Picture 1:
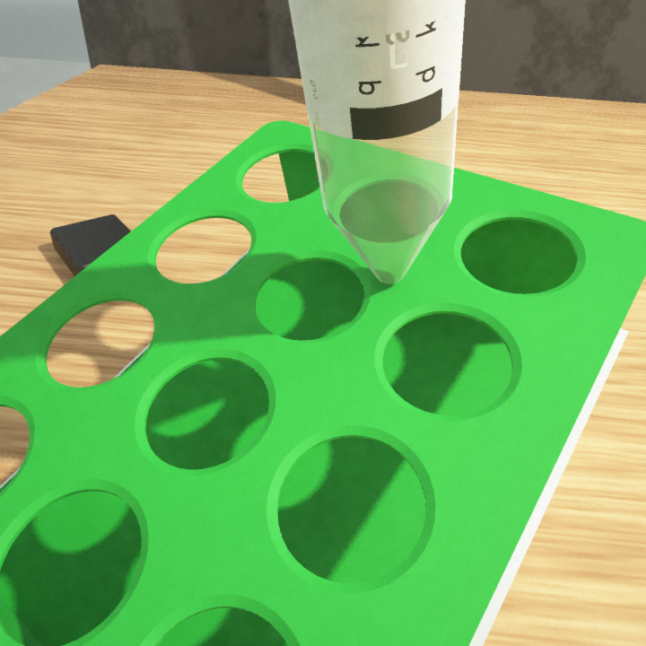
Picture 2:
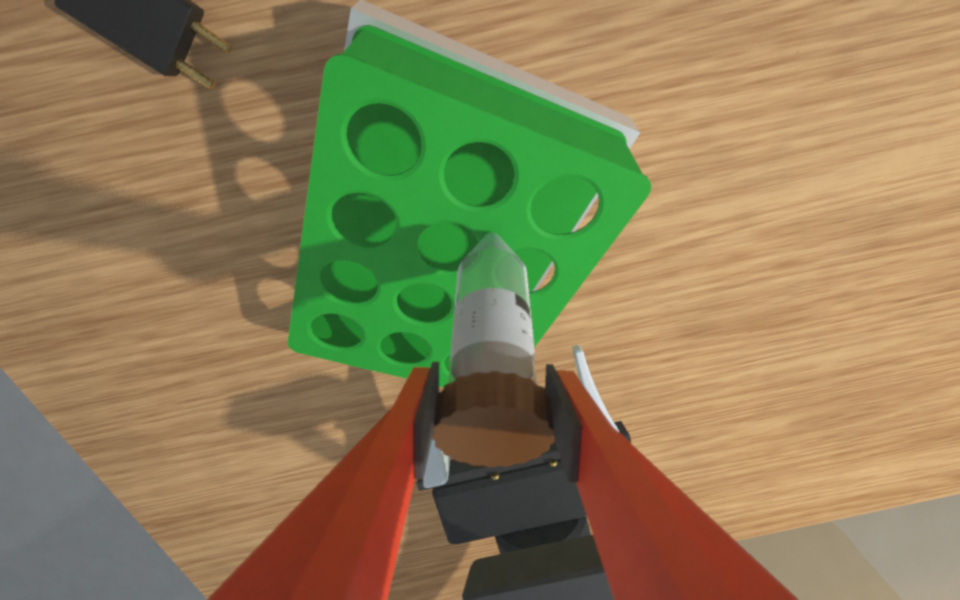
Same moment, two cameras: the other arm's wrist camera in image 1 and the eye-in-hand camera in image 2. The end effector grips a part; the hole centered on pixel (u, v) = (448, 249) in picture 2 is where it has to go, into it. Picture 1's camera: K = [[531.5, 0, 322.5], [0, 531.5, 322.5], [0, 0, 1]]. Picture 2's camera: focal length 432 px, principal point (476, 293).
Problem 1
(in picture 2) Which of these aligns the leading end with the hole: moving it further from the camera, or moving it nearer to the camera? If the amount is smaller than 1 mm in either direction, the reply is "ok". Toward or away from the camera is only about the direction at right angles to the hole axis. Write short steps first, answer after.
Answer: Picture 2: leading end at (491, 239), hole at (448, 249)
Picture 1: leading end at (390, 274), hole at (308, 293)
Let g be the gap along the axis, d the offset away from picture 2's camera, and s the offset to the right in picture 2
s ≈ 18.5 mm
In picture 2 it looks -6.5 mm out along the axis: 0.61 g + 0.79 d - 0.06 s = -6.5
In picture 1 it looks 0.4 mm out along the axis: 0.69 g - 0.65 d - 0.34 s = 0.4
Solving: g = 1.9 mm, d = -8.3 mm
Answer: further
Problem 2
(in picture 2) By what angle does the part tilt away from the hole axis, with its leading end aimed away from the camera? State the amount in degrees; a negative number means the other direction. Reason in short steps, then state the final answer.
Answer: Leading end at (491, 239)
50 mm back along its center line: (492, 327)
If it were straight, that would be at (493, 326)
The difference has a component of 0.7 px further from the camera
At about 2.02 px/mm, that's 0.7 / 2.02 = 0.3 mm
Its rear end leans asin(0.3 / 50) = 0° that way
Answer: 0
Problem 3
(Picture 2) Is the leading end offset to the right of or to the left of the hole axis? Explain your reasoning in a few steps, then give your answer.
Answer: Leading end at (491, 239), hole at (448, 249)
Gap along the axis ≈ 2.0 mm
Pushed straight in, it lands at (491, 236)
Its miss has a component of 43.1 px to the right
Scale that way ≈ 2.32 px/mm
Offset = 43.1 / 2.32 = 18.6 mm
Answer: right
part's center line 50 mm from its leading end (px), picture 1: (379, 66)
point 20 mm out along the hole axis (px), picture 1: (294, 231)
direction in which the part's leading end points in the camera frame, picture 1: [0.13, 0.62, 0.77]
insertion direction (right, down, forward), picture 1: [0.13, 0.63, 0.77]
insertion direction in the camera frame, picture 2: [0.02, -0.68, 0.73]
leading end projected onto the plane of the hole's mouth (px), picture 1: (390, 279)
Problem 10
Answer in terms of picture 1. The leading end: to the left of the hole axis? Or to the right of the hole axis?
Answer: right
